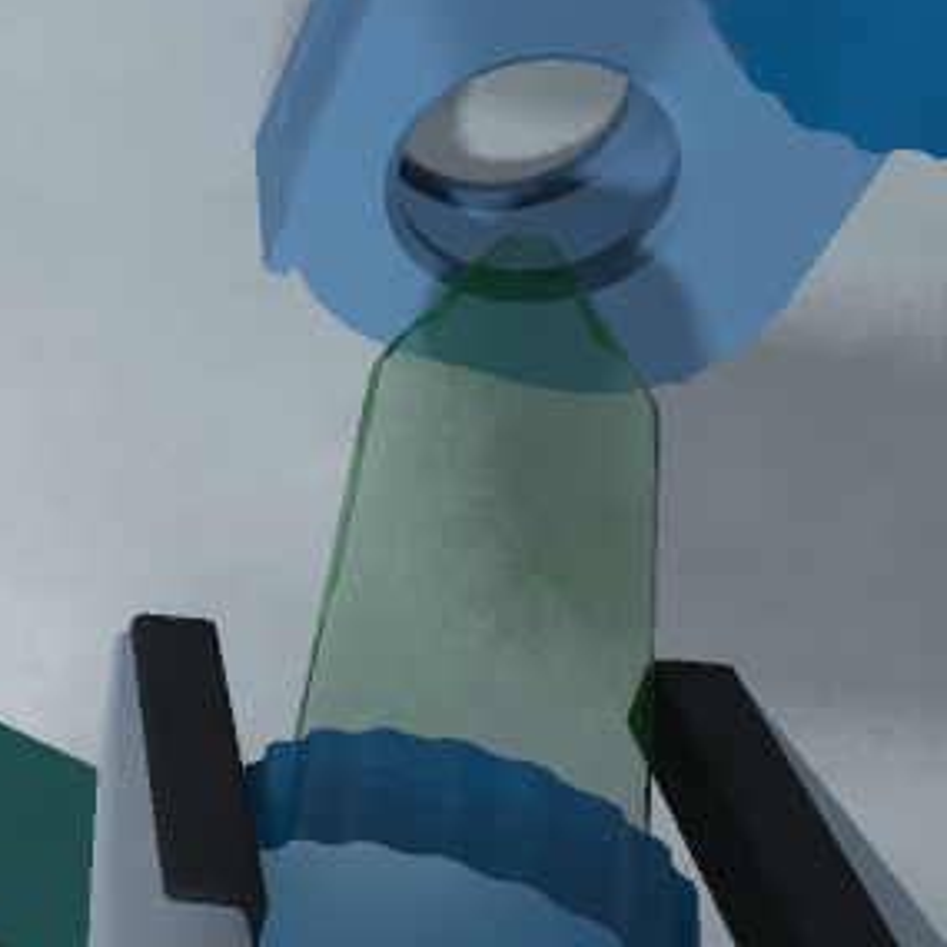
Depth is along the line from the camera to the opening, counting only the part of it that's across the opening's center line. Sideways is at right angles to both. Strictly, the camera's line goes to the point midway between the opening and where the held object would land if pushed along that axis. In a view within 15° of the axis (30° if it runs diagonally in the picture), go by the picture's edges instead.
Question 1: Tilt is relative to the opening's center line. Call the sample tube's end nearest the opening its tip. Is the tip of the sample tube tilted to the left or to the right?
The tip is tilted to the right.
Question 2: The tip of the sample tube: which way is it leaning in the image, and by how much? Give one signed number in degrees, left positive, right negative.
-16°
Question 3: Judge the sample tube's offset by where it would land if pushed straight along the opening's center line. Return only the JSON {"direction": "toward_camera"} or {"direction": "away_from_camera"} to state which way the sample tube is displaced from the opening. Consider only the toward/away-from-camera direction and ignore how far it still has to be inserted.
{"direction": "away_from_camera"}
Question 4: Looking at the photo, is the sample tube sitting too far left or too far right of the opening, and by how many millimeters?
Too far left, 3.4 mm
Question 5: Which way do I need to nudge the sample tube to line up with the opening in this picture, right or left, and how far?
Right, 3.4 mm
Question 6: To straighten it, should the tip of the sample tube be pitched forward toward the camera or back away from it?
The tip should be pitched back away from the camera.
